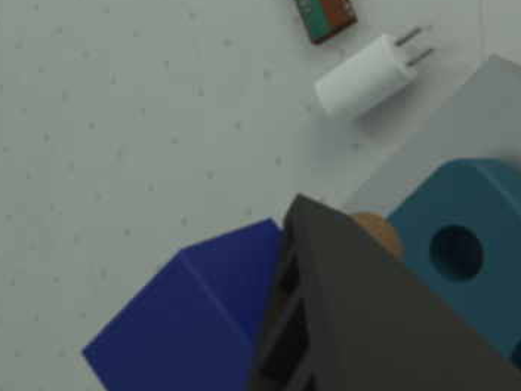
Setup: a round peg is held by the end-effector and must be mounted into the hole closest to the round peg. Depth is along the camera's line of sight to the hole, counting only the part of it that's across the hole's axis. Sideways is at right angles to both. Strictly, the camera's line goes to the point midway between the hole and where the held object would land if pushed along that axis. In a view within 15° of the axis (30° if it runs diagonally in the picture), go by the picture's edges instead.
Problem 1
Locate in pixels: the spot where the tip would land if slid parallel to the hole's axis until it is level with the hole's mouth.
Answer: x=461, y=224
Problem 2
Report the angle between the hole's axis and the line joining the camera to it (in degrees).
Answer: 22.0
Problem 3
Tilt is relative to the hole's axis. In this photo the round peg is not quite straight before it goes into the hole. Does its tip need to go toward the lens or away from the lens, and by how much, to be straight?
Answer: Toward the lens, 8.5°
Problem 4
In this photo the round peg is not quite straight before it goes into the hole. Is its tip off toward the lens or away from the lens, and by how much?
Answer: Away from the lens, 8.5°
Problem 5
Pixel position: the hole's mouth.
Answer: x=455, y=253
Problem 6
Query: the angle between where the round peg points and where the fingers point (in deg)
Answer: 29.4
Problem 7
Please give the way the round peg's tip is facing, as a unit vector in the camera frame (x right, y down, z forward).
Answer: [0.38, 0.02, 0.93]
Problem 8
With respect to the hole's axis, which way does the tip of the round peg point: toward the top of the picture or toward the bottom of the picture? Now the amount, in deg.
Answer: 6.8° up
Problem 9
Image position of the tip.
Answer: x=366, y=248
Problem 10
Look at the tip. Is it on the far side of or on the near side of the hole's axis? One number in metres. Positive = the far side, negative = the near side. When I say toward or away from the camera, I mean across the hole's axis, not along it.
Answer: -0.005
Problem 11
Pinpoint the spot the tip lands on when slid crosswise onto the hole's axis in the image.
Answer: x=358, y=288
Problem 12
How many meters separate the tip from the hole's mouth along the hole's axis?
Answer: 0.066 m
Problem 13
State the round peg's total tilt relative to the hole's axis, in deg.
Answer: 10.9
